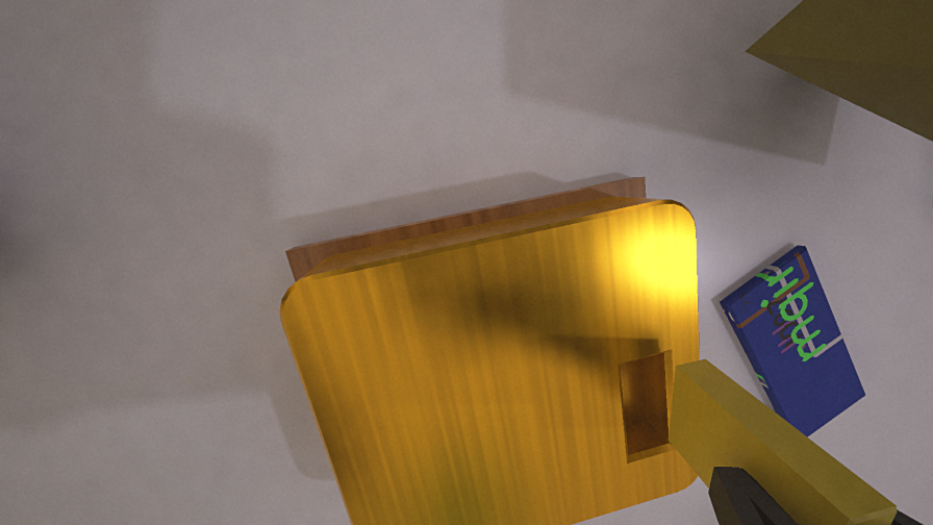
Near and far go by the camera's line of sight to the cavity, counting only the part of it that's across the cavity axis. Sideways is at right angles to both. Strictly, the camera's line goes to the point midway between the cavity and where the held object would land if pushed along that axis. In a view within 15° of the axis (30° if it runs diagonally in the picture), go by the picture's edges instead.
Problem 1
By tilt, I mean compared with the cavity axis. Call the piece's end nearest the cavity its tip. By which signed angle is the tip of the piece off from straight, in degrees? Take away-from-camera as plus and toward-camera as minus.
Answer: -6°

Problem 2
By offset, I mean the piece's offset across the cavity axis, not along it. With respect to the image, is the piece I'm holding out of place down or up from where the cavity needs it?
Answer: up

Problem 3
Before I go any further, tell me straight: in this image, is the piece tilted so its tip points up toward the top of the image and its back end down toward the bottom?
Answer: Yes
